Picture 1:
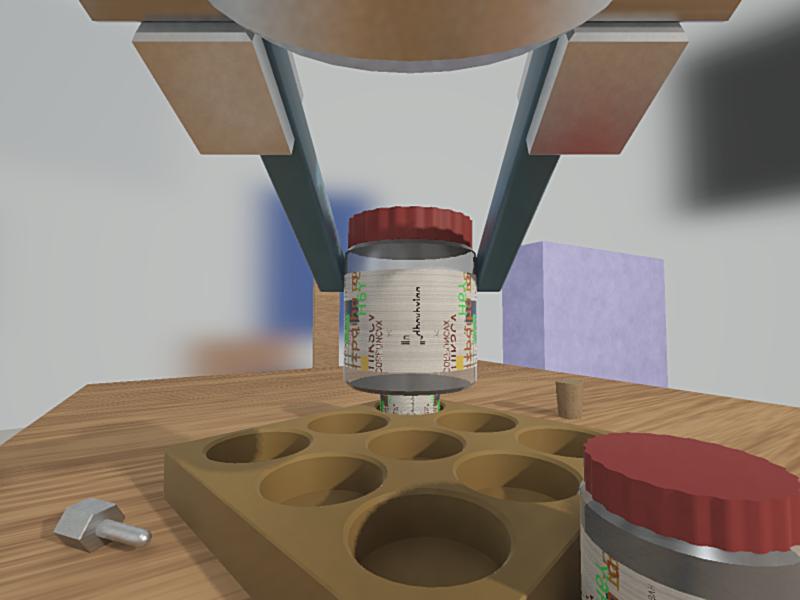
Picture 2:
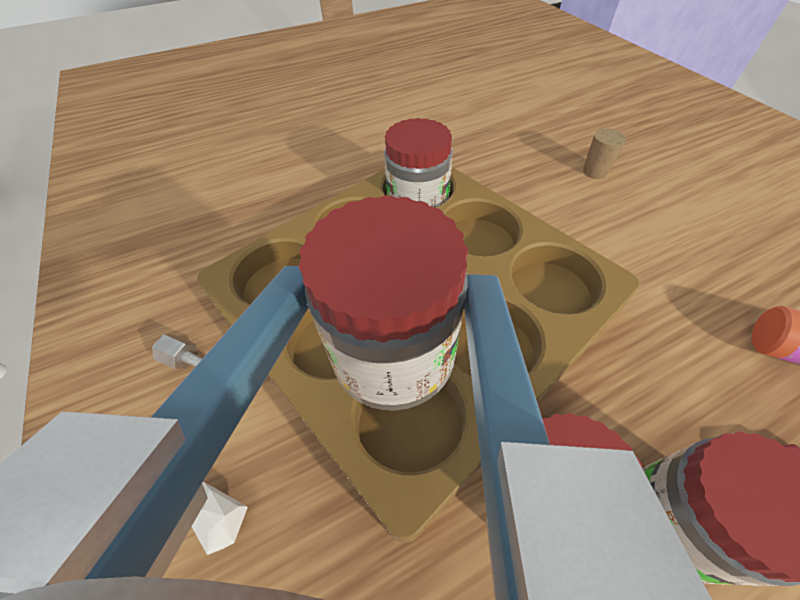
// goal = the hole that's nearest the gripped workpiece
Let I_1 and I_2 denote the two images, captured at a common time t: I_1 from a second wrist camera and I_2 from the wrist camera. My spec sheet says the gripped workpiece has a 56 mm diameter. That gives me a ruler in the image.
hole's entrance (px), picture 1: (428, 526)
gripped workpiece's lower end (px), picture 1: (410, 382)
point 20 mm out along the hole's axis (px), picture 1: (428, 475)
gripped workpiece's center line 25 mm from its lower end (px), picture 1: (410, 324)
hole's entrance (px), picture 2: (410, 411)
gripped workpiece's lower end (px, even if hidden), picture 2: (393, 352)
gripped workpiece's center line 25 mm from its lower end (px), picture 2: (391, 323)
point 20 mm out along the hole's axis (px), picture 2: (409, 397)
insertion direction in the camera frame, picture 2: [0.01, 0.59, 0.81]
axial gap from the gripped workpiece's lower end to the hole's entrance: 55.4 mm
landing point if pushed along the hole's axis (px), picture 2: (398, 397)
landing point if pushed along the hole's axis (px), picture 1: (410, 516)
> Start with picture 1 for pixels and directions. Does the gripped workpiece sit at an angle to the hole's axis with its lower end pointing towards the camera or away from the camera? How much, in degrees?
0 deg
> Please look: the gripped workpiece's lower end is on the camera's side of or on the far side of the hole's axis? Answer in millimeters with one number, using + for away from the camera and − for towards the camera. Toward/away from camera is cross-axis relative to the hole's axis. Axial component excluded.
7.3
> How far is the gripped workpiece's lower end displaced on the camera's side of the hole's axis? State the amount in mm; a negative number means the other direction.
-7.3
